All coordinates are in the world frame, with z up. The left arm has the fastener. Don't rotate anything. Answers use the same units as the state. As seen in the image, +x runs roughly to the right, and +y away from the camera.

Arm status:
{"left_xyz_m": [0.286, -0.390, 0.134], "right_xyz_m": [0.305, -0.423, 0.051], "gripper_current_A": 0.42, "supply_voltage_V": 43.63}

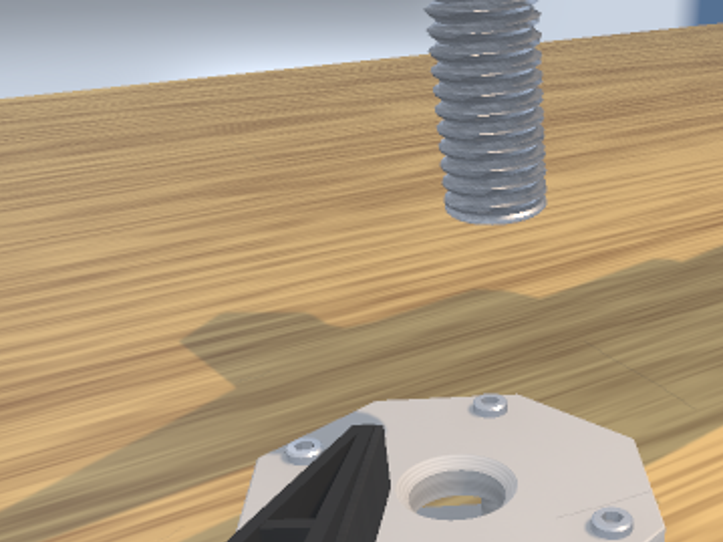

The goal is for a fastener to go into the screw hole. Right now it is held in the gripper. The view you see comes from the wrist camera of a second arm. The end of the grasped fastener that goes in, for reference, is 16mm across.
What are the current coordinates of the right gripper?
[0.305, -0.423, 0.051]
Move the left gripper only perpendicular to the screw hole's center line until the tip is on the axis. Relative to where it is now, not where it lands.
[-0.007, -0.012, 0.000]
